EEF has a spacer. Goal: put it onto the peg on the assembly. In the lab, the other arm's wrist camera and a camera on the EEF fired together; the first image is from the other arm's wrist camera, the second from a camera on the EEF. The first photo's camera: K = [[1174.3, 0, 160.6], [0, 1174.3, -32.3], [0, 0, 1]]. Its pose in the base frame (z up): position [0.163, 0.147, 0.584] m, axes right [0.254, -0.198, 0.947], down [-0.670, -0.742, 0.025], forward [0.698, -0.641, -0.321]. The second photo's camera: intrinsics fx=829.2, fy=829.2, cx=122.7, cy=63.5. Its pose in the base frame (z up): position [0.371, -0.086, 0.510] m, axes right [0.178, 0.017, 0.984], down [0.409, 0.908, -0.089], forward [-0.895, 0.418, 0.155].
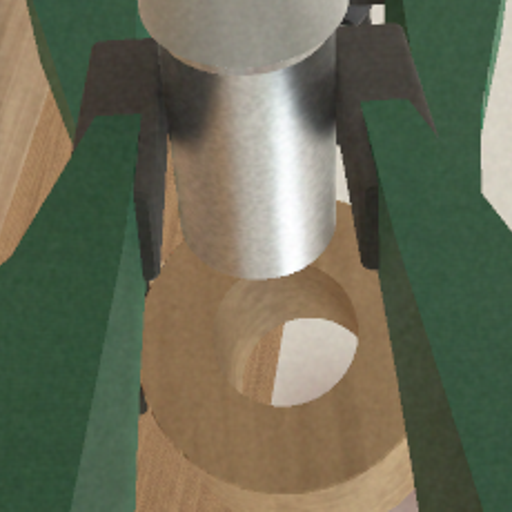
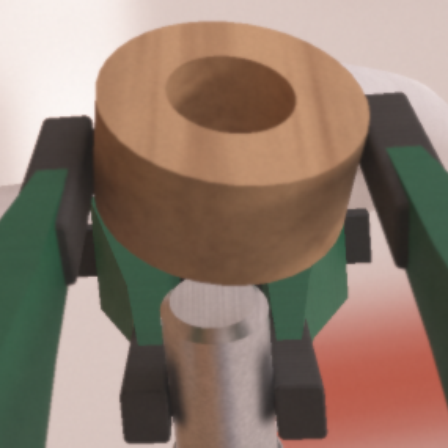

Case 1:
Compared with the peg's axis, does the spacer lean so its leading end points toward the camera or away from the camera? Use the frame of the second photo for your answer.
Away

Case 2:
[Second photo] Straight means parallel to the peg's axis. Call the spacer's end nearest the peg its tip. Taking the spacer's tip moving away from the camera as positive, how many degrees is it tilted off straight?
13°

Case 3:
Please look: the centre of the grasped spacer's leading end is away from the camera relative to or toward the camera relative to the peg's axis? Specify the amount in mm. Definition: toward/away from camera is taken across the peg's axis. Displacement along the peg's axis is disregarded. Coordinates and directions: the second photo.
0.0 mm

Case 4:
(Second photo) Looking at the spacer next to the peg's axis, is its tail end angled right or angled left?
Right

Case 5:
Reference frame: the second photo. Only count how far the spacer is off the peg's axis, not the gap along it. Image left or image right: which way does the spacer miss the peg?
Image right
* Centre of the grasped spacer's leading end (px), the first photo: (284, 331)
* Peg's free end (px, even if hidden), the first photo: (258, 225)
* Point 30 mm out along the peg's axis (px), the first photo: (267, 357)
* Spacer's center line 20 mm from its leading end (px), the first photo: (306, 379)
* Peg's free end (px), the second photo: (212, 299)
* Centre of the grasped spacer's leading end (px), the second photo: (217, 188)
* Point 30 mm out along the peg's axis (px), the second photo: (199, 158)
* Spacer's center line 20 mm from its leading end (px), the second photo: (229, 99)
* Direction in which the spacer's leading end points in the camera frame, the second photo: [-0.03, 0.82, 0.57]
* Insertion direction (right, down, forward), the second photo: [0.12, 0.93, 0.36]
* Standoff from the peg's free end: 23.6 mm
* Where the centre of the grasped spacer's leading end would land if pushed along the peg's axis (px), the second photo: (227, 298)
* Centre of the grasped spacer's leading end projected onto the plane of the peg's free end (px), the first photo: (278, 224)

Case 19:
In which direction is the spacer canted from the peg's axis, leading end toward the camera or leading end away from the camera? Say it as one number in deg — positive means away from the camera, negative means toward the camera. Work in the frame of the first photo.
-13

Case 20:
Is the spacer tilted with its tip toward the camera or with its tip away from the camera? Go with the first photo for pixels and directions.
It's tilted 13° with its tip toward the camera.
